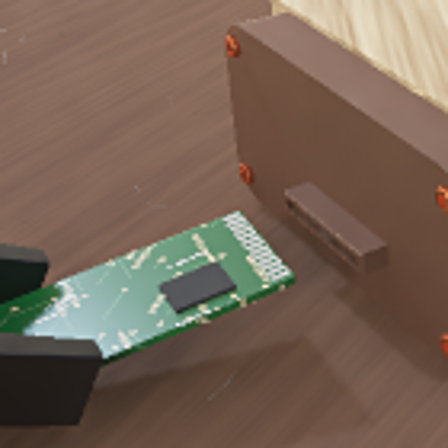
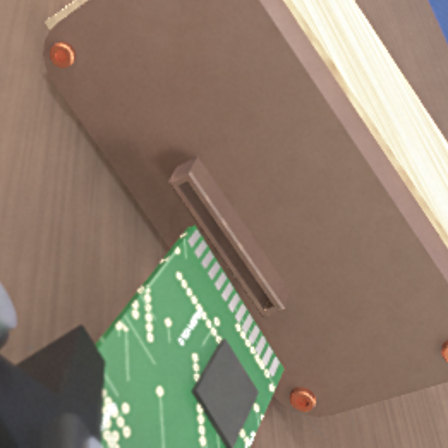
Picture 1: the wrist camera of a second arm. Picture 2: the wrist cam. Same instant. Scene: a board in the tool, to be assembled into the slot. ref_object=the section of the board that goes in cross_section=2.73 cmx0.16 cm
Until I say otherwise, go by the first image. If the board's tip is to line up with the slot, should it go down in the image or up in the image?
down
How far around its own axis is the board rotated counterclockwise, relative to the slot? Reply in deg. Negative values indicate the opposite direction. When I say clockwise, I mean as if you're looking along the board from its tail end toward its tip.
0
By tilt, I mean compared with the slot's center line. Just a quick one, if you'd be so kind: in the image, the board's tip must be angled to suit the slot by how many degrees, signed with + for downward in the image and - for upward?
+3°
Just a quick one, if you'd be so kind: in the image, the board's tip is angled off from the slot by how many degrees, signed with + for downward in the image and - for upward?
-3°
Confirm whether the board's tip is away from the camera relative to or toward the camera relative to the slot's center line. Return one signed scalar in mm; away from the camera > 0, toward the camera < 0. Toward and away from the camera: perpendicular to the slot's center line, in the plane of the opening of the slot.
-4.1
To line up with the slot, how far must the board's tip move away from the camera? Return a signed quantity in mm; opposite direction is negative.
4.1
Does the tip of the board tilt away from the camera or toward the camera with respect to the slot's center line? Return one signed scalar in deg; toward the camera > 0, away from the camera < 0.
8
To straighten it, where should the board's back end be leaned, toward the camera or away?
It should be leaned toward the camera.
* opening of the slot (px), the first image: (321, 231)
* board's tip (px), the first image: (267, 245)
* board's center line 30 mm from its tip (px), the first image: (111, 309)
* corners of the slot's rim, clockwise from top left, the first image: (286, 198), (357, 257), (357, 267), (287, 207)
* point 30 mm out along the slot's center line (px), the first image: (176, 283)
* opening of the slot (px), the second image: (226, 246)
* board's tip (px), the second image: (236, 297)
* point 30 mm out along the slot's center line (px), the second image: (183, 363)
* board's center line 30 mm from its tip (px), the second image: (155, 432)
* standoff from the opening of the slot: 12.7 mm
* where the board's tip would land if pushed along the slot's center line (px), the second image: (249, 252)
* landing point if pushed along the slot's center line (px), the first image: (327, 224)
